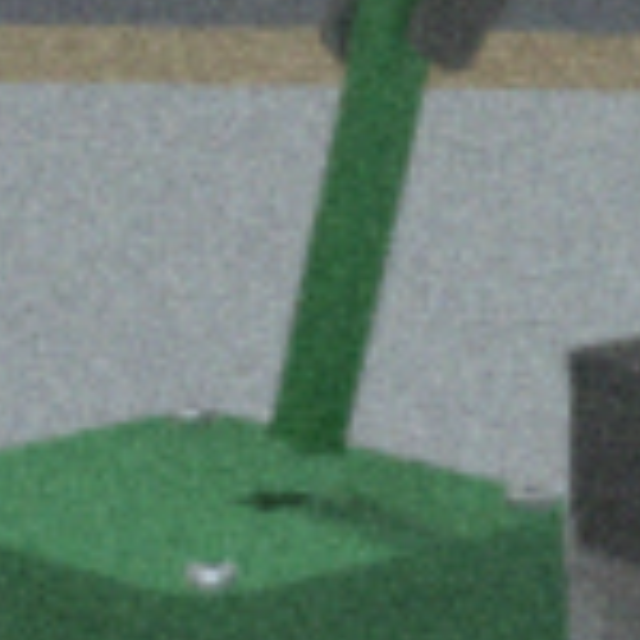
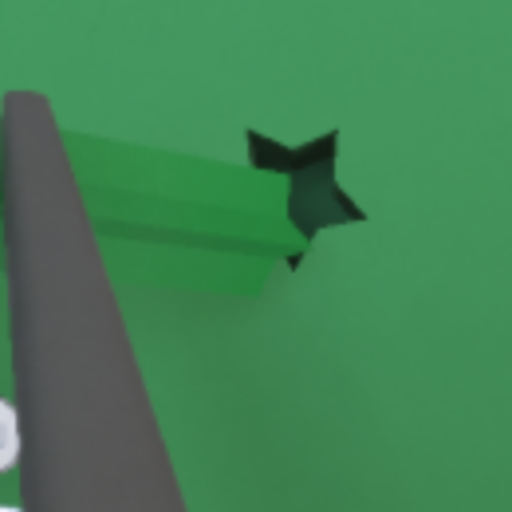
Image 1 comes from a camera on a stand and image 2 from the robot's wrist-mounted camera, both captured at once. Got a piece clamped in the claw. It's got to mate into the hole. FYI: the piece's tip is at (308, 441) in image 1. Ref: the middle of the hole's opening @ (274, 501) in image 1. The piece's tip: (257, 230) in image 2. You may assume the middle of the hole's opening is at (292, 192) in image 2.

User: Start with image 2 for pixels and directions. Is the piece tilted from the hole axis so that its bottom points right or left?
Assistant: Right
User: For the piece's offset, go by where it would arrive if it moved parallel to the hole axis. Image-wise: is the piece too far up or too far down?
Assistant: Too far down
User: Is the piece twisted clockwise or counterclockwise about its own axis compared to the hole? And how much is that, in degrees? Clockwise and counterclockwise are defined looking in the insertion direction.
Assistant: 2 deg counterclockwise
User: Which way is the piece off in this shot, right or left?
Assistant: It's off to the left.
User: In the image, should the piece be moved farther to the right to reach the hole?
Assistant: Yes
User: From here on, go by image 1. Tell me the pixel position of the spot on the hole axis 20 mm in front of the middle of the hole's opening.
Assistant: (268, 325)
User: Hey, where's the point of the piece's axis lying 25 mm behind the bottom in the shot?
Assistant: (350, 246)
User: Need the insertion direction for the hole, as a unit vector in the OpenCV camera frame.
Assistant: [0.01, 0.95, 0.30]
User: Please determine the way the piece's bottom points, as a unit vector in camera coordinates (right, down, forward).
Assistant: [-0.24, 0.81, 0.53]
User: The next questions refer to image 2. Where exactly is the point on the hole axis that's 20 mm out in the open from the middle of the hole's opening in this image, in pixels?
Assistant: (288, 176)
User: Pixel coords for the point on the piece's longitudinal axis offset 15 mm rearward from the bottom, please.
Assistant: (172, 217)
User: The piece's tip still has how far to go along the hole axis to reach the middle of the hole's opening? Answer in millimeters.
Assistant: 6.7 mm
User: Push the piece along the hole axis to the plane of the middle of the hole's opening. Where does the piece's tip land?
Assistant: (259, 233)
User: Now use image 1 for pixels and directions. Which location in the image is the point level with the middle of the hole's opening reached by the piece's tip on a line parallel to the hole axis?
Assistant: (310, 499)
